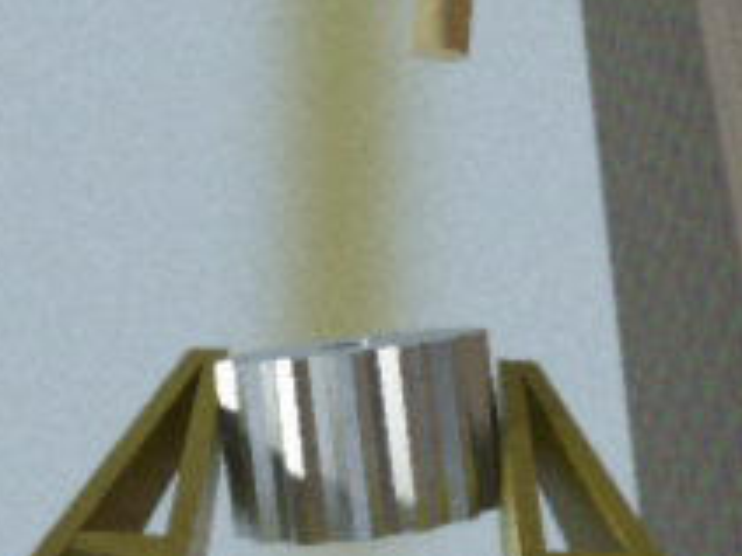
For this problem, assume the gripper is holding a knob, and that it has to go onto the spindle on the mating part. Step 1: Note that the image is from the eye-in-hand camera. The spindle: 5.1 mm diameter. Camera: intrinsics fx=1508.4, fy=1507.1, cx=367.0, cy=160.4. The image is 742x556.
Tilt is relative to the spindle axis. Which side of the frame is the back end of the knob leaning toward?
Right

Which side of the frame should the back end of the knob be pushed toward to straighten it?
Left

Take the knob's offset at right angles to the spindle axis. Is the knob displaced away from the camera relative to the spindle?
Yes

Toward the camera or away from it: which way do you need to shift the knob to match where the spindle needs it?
Toward

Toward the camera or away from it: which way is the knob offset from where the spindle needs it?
Away

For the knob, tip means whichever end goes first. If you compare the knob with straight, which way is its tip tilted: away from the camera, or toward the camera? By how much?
Toward the camera, 7 degrees

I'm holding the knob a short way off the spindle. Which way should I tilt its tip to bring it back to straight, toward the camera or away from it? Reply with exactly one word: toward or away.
away

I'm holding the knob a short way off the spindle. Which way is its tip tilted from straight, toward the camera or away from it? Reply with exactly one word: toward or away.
toward

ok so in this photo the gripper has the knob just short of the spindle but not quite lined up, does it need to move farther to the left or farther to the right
farther to the right

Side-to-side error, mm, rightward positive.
-5.5 mm

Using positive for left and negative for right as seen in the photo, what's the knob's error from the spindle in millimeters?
+5.5 mm
